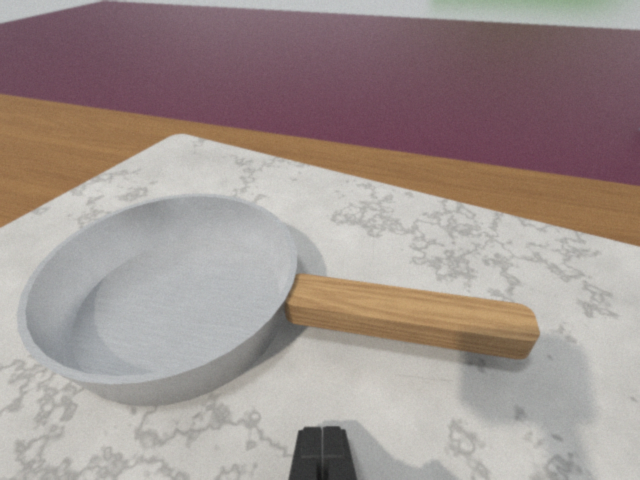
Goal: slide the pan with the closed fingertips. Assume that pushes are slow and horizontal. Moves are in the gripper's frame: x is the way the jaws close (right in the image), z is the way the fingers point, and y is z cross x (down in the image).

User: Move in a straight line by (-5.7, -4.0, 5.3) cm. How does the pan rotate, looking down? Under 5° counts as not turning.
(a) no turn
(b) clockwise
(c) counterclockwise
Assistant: a

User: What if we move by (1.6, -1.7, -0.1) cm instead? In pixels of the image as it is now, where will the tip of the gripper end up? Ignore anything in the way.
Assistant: (362, 409)

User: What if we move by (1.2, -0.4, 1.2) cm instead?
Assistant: (349, 426)
